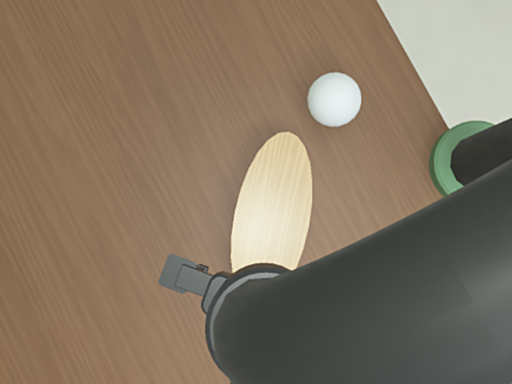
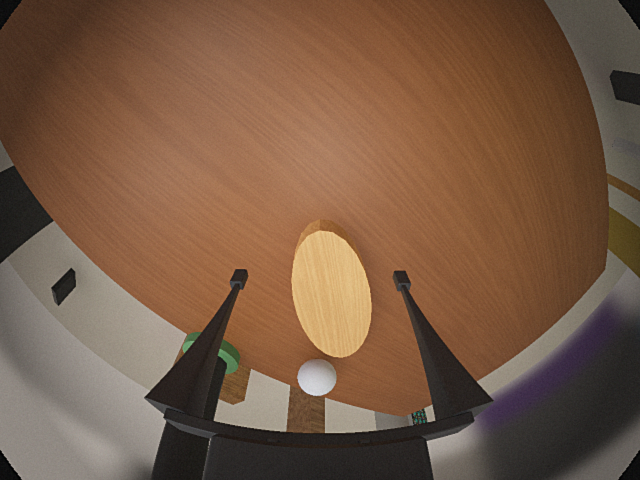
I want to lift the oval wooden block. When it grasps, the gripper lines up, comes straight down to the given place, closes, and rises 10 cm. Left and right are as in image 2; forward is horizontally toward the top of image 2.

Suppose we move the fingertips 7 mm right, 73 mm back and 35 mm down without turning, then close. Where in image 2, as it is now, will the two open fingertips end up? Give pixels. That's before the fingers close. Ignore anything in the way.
(275, 307) and (378, 308)

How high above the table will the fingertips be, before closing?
15 mm

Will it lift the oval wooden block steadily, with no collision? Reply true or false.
true

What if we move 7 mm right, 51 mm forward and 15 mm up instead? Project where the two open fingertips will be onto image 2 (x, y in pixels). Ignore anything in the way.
(239, 219) and (423, 221)

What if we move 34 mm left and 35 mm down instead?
(222, 248) and (344, 249)

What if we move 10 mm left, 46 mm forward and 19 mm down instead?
(232, 207) and (382, 207)

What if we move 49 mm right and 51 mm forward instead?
(311, 208) and (466, 214)
